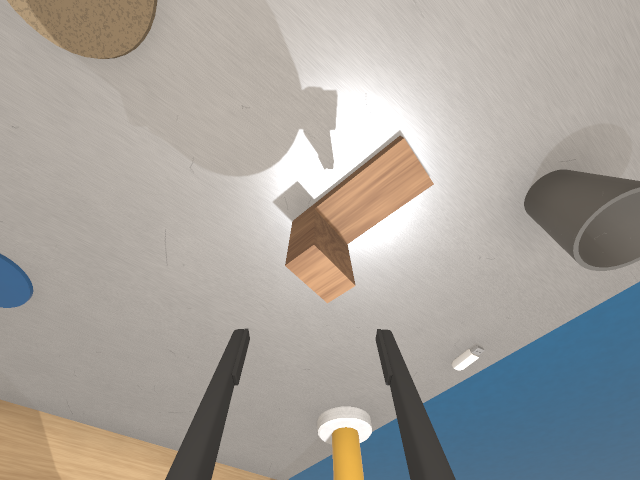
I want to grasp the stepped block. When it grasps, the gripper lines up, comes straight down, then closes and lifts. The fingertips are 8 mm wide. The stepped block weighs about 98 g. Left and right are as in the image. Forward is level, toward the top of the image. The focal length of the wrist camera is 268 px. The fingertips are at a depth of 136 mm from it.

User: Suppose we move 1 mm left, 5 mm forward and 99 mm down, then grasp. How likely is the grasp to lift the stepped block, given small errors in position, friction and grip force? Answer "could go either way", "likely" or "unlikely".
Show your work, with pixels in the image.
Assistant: Open fingertips: (273, 230) and (352, 231)
Their height above the table: 45 mm
Way in: clear.
The fingers overlap it by 29 mm from their tips.
They meet a corner or a slope.
That's too steep for friction to hold.
Answer: unlikely

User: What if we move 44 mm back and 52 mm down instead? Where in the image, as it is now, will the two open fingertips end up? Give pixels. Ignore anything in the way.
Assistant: (272, 317) and (356, 317)

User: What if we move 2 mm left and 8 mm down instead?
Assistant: (249, 320) and (370, 321)

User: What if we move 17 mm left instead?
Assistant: (215, 333) and (342, 334)

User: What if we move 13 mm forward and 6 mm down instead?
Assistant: (248, 305) and (376, 306)

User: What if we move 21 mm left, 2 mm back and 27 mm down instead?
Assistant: (223, 299) and (331, 299)

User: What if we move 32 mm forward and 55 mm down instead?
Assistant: (261, 226) and (364, 227)

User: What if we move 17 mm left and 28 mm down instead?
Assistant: (230, 295) and (338, 296)

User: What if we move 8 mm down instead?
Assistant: (252, 320) and (373, 321)
